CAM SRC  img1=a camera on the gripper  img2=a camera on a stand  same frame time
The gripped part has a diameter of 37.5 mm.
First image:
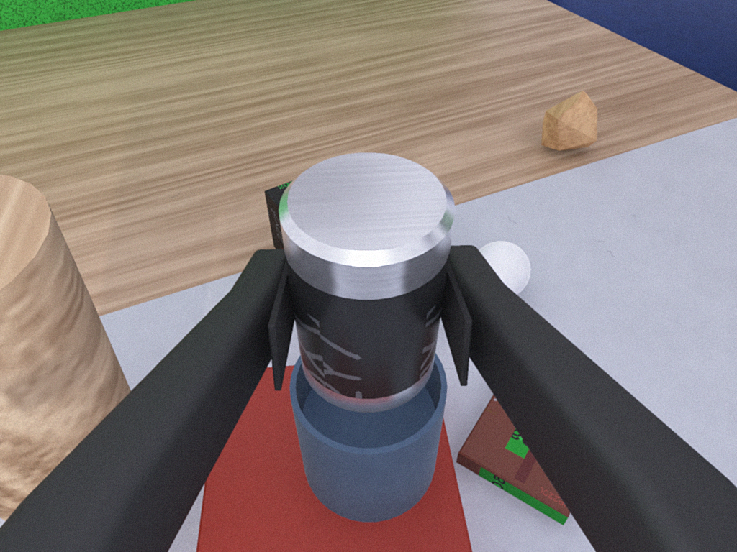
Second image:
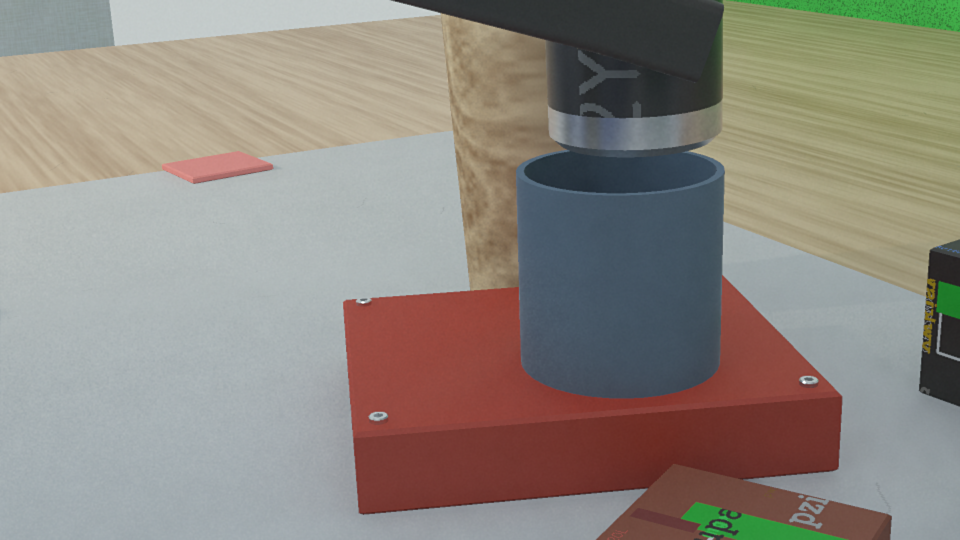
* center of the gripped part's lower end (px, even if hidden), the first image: [367, 357]
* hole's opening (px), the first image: [368, 381]
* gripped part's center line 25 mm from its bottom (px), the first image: [367, 299]
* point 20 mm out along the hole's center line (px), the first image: [367, 337]
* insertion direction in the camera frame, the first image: [0.01, 0.71, 0.70]
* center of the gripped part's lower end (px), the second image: [635, 138]
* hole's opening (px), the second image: [619, 168]
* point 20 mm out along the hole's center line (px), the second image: [619, 78]
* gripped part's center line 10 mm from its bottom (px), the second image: [634, 93]
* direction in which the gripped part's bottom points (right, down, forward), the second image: [0.06, 0.95, 0.31]
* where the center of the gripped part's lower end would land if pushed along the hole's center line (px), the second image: [635, 168]
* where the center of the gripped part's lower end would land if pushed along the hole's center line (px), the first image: [368, 371]
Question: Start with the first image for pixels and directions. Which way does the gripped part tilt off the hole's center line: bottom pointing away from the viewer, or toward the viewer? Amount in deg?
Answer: 1.3° away
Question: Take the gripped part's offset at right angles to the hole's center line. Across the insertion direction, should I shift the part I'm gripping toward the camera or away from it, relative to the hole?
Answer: I should shift it toward the camera.
